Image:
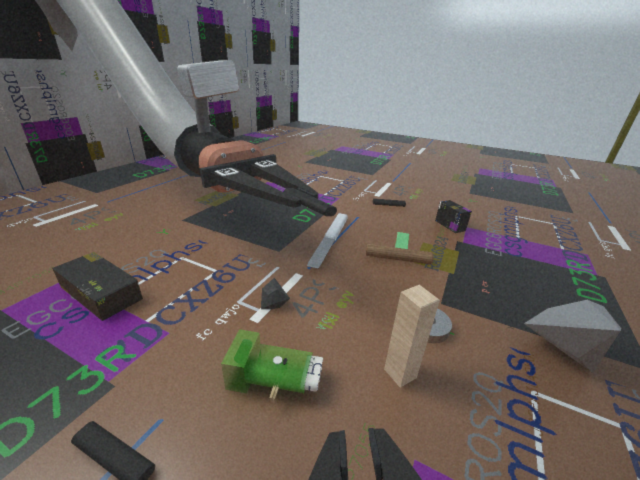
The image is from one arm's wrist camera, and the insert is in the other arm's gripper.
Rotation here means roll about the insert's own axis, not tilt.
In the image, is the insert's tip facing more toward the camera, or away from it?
toward
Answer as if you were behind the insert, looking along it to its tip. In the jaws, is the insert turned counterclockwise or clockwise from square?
counterclockwise
